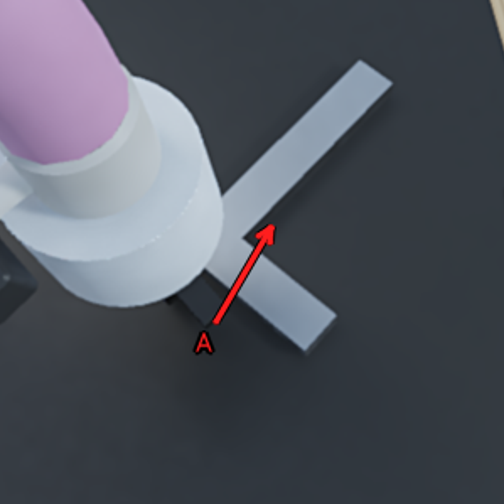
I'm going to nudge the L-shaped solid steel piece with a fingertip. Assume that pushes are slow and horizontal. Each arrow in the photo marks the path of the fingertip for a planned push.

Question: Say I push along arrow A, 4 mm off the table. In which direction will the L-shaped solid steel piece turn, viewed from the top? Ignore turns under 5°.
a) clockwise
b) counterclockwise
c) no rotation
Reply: c
